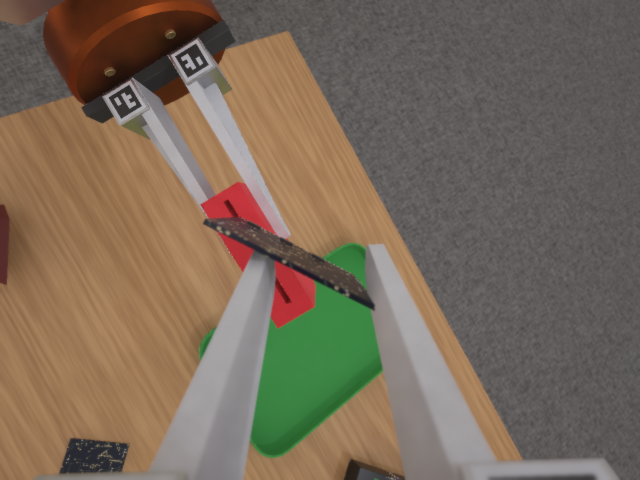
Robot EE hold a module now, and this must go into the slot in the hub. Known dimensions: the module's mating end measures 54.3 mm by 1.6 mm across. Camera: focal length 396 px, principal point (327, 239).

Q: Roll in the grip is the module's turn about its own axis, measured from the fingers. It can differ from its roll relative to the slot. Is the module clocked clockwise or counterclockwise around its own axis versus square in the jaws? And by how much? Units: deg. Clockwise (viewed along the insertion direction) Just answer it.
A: Clockwise, 28°
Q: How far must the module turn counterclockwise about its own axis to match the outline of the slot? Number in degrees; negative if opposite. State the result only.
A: -32
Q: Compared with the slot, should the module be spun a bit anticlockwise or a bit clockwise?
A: clockwise
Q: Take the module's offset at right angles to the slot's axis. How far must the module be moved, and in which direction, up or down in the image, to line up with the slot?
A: 3.7 mm down
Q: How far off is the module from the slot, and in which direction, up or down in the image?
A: 3.7 mm up
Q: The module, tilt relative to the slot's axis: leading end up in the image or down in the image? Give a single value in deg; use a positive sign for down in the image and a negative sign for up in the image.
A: 1
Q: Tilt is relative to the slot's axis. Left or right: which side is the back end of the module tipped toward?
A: Right
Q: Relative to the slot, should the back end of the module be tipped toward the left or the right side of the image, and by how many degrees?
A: Toward the left side, 2 degrees
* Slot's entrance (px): (257, 252)
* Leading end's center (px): (297, 247)
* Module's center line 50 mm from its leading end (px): (294, 262)
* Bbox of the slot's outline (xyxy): [223, 199, 291, 304]
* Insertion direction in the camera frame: [-0.02, -0.09, 1.00]
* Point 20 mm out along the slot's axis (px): (250, 258)
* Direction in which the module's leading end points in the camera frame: [-0.06, -0.07, 1.00]
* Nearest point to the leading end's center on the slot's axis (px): (253, 256)
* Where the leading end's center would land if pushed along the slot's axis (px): (298, 244)
